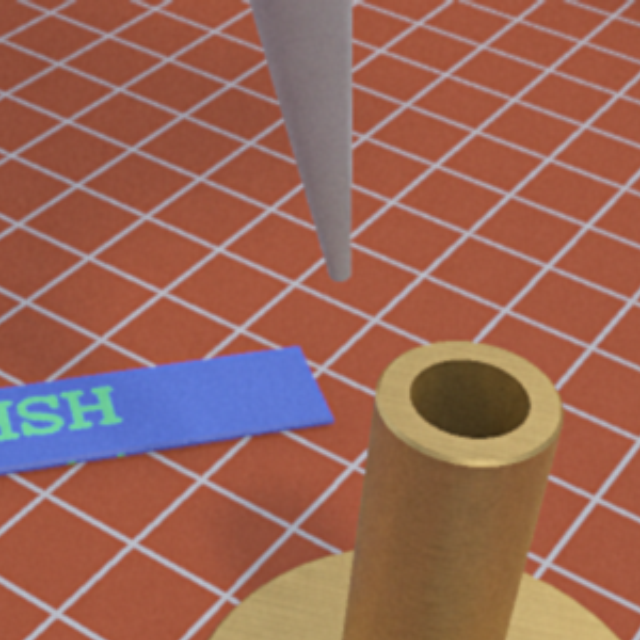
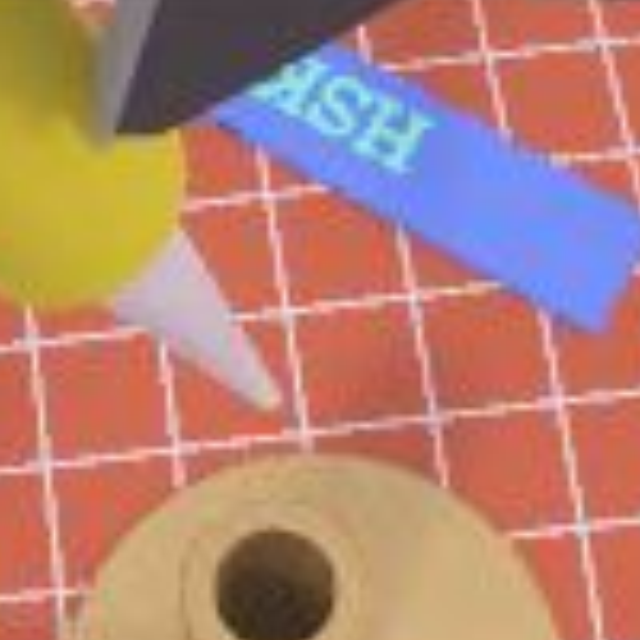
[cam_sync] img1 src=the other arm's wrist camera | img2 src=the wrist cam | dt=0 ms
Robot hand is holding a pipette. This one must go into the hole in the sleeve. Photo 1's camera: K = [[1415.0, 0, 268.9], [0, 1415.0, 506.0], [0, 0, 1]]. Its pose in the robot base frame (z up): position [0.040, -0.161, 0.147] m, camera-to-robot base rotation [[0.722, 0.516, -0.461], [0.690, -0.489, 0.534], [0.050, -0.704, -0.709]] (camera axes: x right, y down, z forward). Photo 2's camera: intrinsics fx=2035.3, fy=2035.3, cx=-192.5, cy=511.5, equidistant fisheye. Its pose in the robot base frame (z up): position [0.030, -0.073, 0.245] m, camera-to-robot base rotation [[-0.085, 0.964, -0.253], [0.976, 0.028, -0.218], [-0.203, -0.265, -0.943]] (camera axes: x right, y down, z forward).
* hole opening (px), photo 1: (470, 398)
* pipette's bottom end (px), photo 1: (340, 273)
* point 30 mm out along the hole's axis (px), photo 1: (526, 114)
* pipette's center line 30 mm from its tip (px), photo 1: (304, 23)
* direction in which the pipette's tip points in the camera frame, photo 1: [0.14, 0.52, 0.84]
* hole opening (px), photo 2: (274, 589)
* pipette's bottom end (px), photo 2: (269, 399)
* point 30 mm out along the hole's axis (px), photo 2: (281, 501)
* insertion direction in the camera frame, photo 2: [0.20, 0.27, 0.94]
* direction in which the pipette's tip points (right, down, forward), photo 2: [0.48, 0.24, 0.84]
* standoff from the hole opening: 6.2 mm
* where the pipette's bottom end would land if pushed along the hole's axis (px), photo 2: (268, 420)
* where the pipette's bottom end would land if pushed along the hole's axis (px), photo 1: (334, 323)

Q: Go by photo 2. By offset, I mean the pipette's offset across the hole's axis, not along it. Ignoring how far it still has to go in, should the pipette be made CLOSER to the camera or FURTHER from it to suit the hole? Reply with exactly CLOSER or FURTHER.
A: CLOSER

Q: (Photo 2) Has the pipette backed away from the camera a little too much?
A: Yes
